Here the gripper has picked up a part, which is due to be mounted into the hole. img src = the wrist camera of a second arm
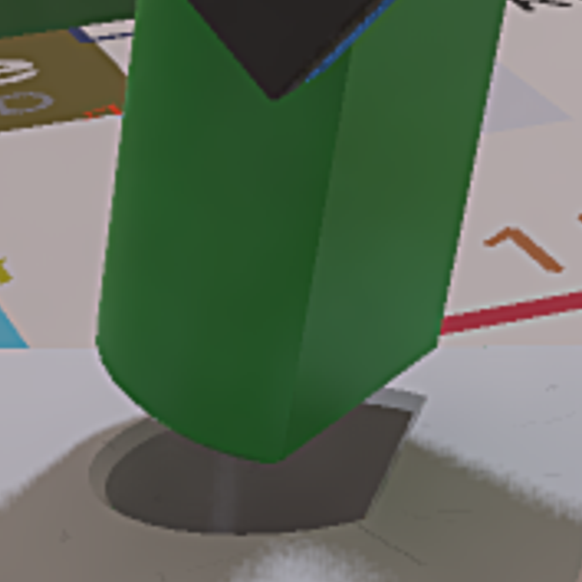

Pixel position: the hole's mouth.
(284, 455)
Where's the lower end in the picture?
(274, 373)
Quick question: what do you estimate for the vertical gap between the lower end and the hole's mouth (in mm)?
5.5 mm
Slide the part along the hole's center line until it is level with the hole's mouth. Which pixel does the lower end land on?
(284, 448)
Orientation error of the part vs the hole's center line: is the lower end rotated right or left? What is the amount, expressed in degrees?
Left, 14°
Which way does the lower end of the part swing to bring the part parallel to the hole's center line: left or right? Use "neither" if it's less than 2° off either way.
Right
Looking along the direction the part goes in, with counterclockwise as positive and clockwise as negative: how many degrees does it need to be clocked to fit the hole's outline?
21°
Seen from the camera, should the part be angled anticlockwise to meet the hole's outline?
Yes
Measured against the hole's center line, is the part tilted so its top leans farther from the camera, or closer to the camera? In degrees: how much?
Closer, 14°
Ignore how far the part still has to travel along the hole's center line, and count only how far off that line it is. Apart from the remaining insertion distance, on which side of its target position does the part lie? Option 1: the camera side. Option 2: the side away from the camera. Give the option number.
2
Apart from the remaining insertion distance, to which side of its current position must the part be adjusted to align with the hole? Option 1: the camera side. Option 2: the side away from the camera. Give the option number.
1
